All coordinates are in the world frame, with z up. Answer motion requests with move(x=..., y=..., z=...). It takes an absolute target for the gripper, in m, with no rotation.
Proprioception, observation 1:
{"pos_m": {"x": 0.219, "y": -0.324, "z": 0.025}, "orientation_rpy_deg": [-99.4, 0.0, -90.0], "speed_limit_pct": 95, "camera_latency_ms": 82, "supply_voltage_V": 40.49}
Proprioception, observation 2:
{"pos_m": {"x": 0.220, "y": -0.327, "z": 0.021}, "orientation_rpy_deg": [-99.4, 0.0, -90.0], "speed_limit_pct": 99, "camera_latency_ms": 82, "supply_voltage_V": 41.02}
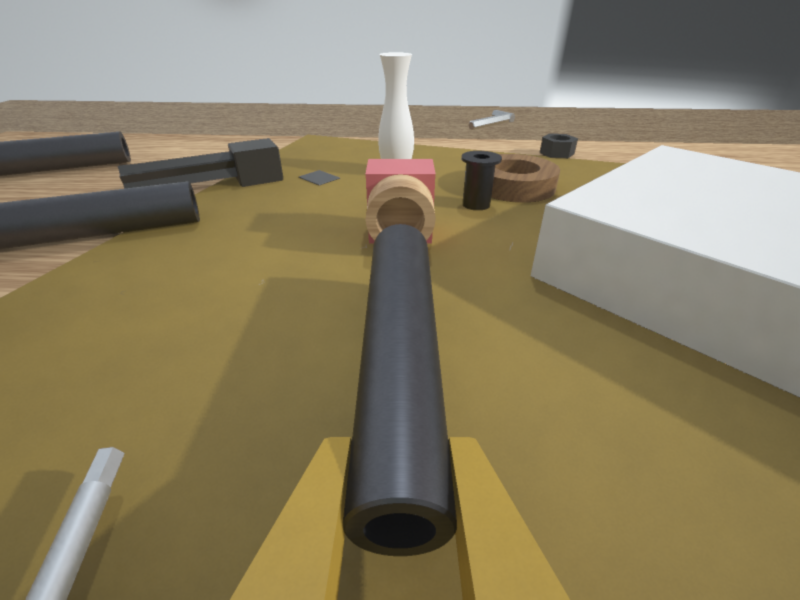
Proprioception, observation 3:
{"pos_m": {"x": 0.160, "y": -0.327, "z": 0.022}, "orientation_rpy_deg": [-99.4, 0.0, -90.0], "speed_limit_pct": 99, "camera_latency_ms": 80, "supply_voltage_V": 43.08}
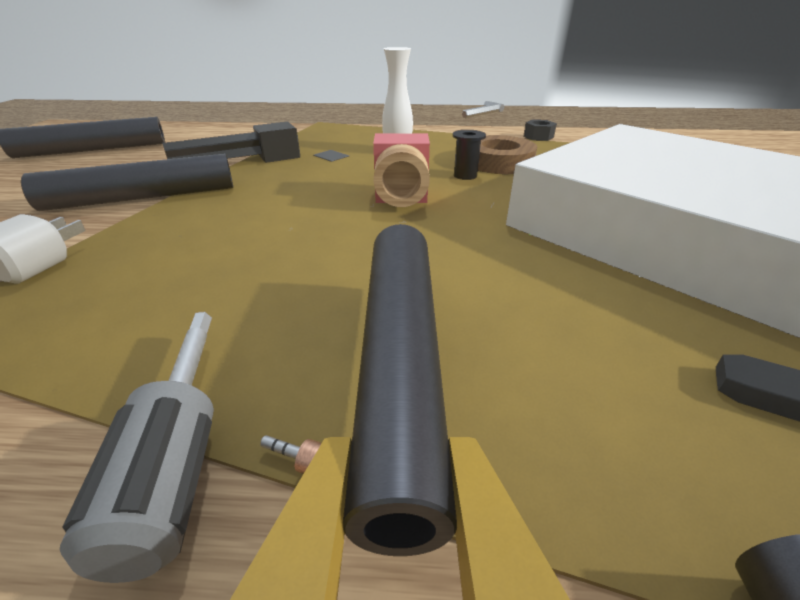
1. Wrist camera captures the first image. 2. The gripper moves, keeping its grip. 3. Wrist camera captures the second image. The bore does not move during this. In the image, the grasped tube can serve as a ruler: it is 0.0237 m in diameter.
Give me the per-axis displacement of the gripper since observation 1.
{"x": -0.059, "y": -0.003, "z": -0.003}
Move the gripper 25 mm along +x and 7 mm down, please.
move(x=0.185, y=-0.327, z=0.015)
